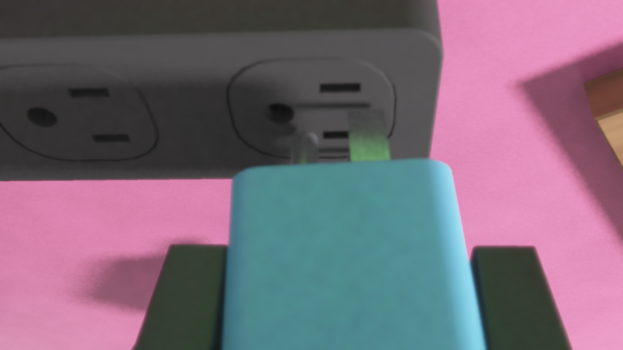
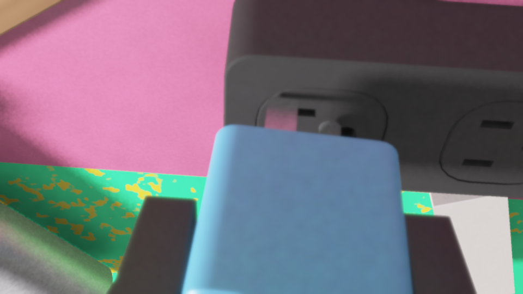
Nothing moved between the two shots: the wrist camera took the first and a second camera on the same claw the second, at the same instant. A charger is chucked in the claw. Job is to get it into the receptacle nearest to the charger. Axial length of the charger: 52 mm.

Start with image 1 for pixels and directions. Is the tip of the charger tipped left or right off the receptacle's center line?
Left
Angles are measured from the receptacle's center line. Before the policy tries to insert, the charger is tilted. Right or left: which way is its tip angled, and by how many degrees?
Left, 3 degrees
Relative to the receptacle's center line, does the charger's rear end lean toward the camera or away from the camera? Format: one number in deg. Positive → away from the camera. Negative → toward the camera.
0
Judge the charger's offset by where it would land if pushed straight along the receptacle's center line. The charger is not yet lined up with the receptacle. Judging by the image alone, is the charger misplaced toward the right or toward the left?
Toward the right
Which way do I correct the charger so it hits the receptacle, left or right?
left
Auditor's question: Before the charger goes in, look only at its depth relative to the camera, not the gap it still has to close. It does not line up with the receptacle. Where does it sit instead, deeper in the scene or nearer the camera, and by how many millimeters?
Deeper in the scene, 4.2 mm
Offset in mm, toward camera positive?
-4.2 mm
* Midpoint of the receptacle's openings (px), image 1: (312, 112)
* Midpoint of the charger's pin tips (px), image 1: (336, 136)
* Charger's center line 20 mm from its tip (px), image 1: (342, 230)
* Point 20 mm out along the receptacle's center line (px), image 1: (308, 207)
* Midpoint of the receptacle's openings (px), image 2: (319, 134)
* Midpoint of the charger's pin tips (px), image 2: (303, 123)
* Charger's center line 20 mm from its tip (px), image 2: (299, 194)
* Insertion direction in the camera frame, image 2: [0.03, -0.72, 0.69]
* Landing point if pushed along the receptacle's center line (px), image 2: (303, 118)
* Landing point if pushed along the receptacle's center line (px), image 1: (336, 128)
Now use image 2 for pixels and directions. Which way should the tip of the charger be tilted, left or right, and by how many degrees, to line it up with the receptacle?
Left, 3 degrees
